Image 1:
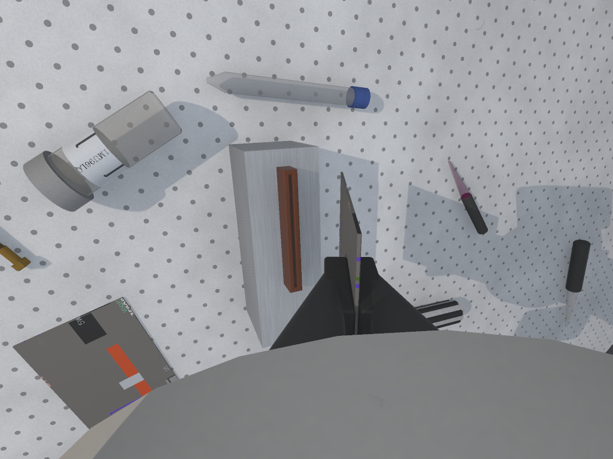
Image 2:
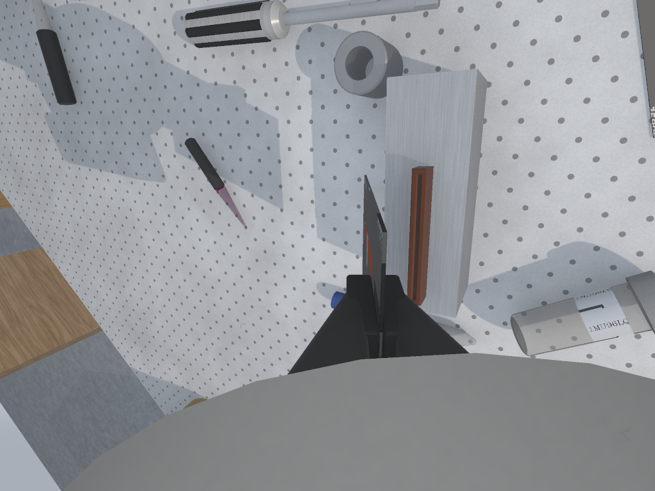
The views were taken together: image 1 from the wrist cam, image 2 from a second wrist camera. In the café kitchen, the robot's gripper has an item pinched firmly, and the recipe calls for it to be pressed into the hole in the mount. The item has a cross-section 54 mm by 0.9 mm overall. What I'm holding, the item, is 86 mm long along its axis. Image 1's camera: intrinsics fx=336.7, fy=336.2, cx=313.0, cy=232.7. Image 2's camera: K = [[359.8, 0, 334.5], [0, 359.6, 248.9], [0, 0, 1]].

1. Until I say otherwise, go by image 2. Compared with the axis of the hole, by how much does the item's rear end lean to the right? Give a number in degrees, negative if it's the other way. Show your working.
Tip at (363, 236)
50 mm back along its center line: (370, 284)
If it were straight, that would be at (304, 276)
The difference has a component of 60.4 px to the right
At about 2.89 px/mm, that's 60.4 / 2.89 = 20.9 mm
Its rear end leans asin(20.9 / 50) = 25° that way, so its tip points to the left
Answer: 25

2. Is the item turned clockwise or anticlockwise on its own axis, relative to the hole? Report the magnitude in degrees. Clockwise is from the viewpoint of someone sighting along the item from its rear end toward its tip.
1° clockwise

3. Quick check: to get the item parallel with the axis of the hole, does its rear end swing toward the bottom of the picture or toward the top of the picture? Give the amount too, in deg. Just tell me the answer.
0°
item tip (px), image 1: (340, 228)
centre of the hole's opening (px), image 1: (293, 234)
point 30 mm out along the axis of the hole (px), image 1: (320, 259)
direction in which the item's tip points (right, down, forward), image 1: [0.04, -0.32, 0.95]
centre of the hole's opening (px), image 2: (416, 240)
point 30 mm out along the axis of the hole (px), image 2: (393, 263)
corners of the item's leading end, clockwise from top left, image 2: (364, 178), (366, 178), (363, 289), (361, 289)
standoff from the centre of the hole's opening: 2.3 mm
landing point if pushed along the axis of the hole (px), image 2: (365, 235)
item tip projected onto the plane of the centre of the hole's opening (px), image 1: (338, 227)

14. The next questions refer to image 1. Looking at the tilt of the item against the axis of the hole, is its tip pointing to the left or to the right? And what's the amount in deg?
25° right

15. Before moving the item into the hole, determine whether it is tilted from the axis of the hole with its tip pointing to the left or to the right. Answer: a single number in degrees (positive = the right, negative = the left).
25
